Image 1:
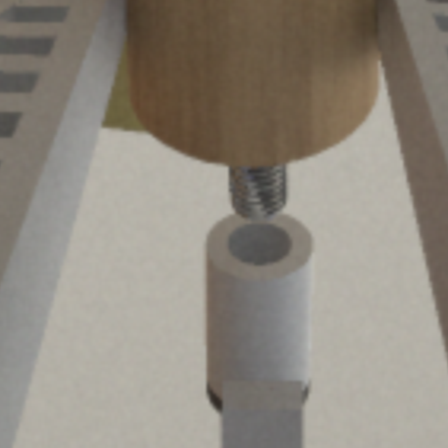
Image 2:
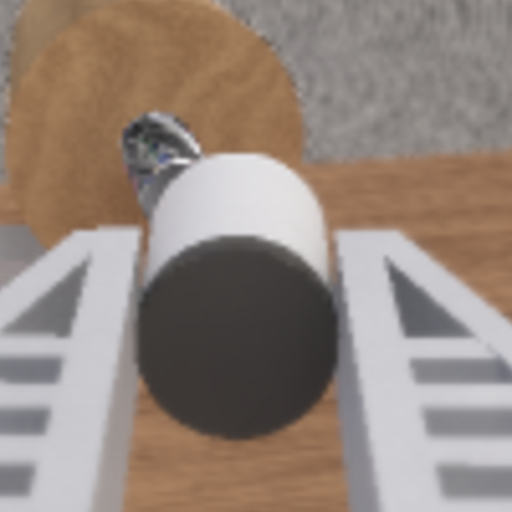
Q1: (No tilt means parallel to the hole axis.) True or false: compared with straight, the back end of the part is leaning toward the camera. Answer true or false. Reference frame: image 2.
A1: false
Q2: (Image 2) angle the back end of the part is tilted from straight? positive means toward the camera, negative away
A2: -3°
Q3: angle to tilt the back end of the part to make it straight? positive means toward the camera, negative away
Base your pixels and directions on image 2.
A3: +3°
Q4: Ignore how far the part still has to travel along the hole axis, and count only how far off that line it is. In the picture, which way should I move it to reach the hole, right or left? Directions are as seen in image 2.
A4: right
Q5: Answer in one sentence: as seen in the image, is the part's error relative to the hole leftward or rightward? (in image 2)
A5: Its error is leftward.
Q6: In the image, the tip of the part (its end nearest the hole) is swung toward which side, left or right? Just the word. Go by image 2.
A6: right
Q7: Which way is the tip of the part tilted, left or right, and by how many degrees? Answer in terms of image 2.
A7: Right, 9 degrees
